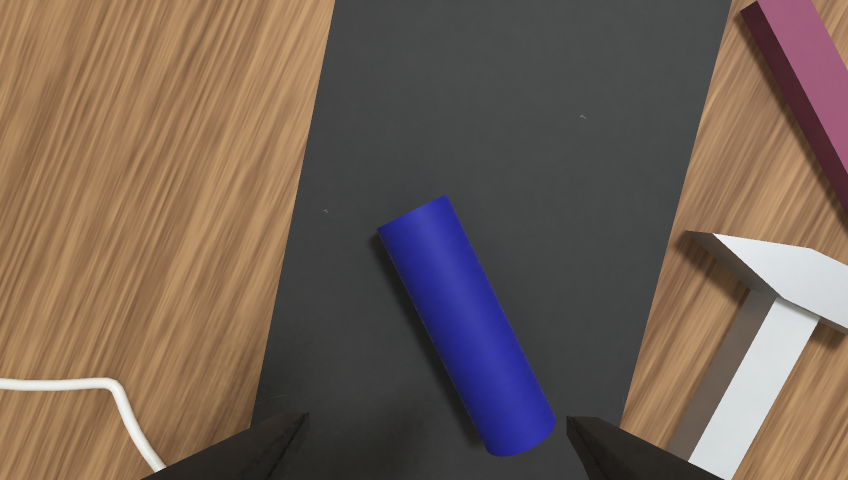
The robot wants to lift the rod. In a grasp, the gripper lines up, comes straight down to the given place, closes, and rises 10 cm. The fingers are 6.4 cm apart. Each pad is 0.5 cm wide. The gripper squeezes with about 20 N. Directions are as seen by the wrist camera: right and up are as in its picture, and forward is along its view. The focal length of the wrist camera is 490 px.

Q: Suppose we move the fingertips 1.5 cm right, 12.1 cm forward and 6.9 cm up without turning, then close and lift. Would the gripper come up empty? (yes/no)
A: yes

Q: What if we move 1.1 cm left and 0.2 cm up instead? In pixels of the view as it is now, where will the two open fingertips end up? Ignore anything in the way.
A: (268, 413) and (523, 417)
